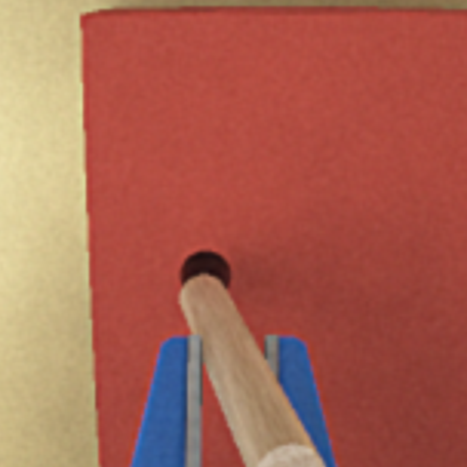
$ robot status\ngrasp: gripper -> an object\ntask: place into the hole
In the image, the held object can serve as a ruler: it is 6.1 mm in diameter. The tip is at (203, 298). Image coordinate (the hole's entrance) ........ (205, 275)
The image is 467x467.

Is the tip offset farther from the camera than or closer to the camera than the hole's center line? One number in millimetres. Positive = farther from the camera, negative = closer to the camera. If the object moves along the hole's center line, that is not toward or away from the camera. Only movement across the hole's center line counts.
1.0
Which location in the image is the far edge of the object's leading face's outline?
(201, 320)
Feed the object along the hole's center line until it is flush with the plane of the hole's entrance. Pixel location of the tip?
(204, 282)
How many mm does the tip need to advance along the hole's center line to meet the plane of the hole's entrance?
Can't tell exactly from nearly end-on: roughly 1 to 18 mm. A side view would help.
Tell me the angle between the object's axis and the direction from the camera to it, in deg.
17
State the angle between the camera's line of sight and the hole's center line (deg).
15
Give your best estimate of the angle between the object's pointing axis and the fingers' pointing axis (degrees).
37
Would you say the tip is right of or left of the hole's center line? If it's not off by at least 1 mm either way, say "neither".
neither
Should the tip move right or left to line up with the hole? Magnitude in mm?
0.0 mm
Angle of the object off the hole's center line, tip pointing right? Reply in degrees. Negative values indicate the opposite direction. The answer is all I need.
-9
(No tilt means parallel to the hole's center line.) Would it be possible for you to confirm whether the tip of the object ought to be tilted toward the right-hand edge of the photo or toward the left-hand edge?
It ought to be tilted toward the right-hand edge.
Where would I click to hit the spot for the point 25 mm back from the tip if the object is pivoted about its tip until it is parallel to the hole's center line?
(197, 362)
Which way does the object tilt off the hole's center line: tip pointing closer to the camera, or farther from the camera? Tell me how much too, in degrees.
1° farther
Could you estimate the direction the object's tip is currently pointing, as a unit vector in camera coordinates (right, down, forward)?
[-0.15, -0.31, 0.94]
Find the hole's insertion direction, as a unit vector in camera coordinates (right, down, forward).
[0.00, -0.32, 0.95]
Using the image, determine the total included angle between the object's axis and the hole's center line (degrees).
9
